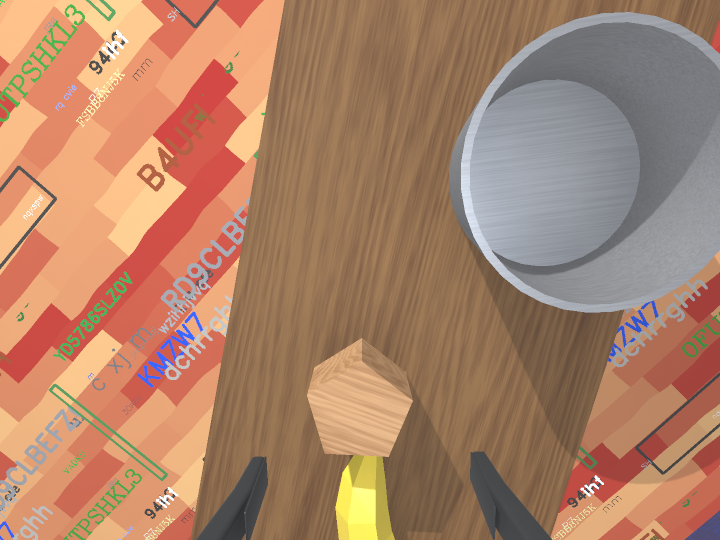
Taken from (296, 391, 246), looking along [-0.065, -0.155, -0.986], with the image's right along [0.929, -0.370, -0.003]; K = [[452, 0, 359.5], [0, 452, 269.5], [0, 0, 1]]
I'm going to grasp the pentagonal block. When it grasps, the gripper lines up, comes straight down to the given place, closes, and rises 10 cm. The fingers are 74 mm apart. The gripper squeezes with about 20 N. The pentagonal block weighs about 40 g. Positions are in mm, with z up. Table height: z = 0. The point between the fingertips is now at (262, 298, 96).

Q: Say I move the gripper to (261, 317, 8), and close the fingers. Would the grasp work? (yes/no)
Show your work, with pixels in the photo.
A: Open fingertips: (284, 345) and (419, 342)
Their height above the table: 8 mm
Way in: clear.
The fingers overlap it by 28 mm from their tips.
They meet a corner or a slope.
That's too steep for friction to hold.
Answer: no

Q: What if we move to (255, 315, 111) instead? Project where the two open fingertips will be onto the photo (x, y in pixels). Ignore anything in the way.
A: (217, 462) and (443, 457)

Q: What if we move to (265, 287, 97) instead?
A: (287, 494) and (489, 490)

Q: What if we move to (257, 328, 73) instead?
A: (238, 377) and (421, 373)

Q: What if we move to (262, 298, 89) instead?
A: (271, 459) and (465, 454)

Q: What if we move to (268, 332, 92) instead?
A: (246, 377) and (451, 372)

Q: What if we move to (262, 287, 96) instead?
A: (278, 494) and (479, 489)

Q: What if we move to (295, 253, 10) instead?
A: (384, 426) and (515, 423)
